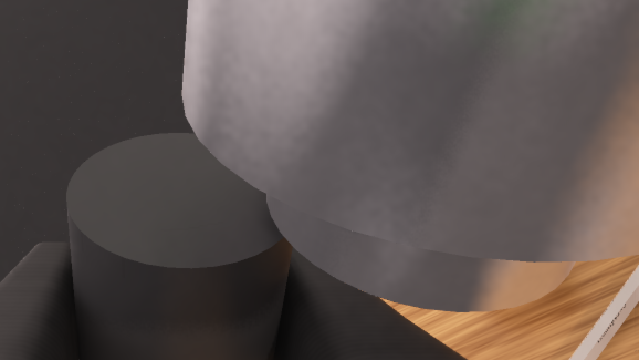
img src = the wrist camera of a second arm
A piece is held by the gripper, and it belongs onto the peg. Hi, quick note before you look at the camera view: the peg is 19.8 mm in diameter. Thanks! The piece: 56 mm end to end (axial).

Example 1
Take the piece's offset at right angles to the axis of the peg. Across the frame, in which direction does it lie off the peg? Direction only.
right

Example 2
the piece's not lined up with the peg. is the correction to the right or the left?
to the left

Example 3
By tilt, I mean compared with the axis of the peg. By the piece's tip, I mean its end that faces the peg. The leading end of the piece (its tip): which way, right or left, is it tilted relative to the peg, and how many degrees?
Left, 2°

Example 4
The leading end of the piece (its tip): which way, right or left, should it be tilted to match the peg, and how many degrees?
Right, 2°

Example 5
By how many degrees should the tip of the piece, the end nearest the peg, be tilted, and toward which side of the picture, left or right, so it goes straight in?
2° to the right
